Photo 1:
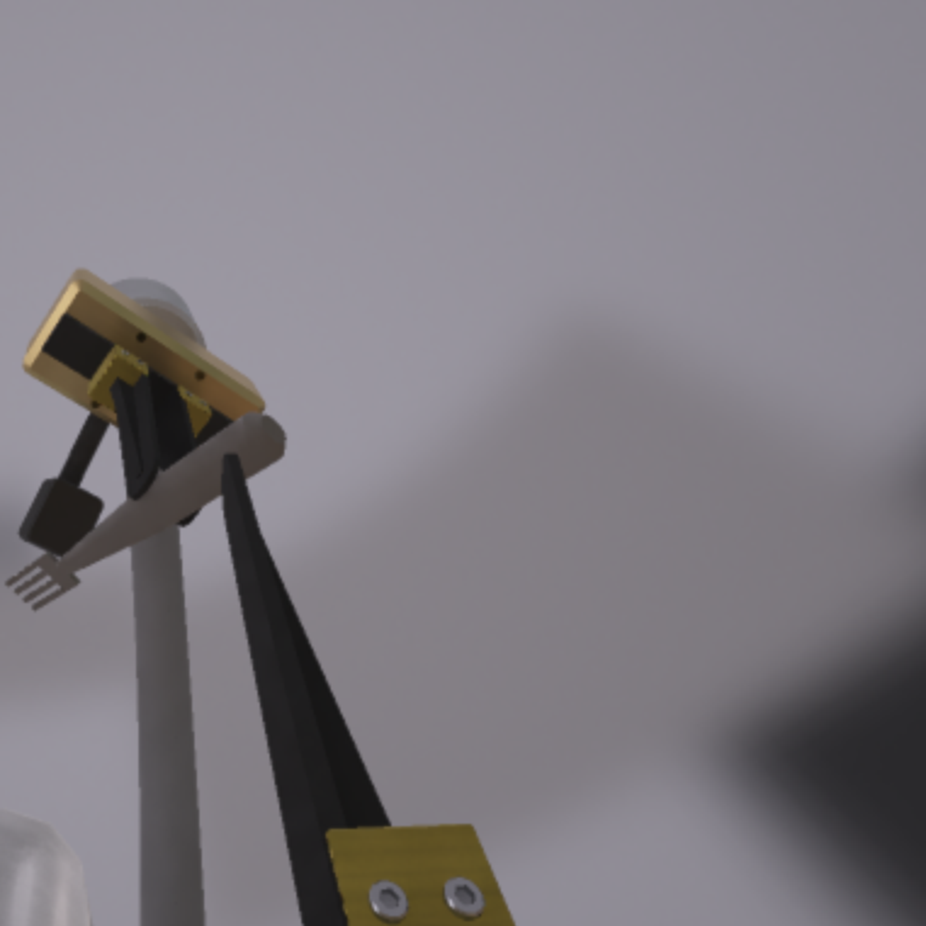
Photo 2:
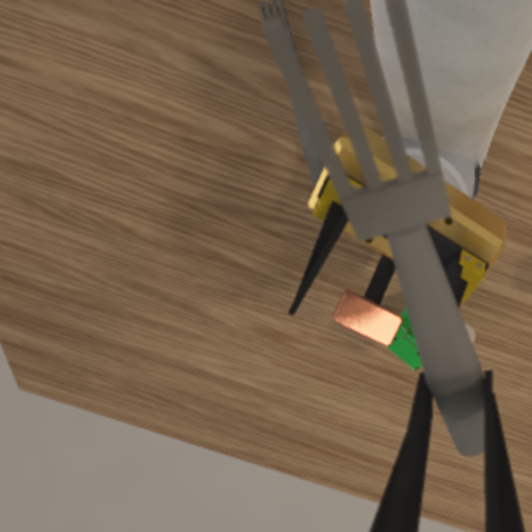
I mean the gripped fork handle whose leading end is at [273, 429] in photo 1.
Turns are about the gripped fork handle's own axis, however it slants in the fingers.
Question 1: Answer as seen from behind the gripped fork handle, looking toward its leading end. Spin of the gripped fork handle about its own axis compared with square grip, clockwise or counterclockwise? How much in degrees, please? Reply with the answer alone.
Counterclockwise, 15°

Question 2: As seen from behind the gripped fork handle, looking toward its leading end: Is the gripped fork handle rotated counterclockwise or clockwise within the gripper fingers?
Counterclockwise

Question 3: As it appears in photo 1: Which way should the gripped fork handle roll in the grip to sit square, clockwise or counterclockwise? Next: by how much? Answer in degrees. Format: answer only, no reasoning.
Counterclockwise, 15°
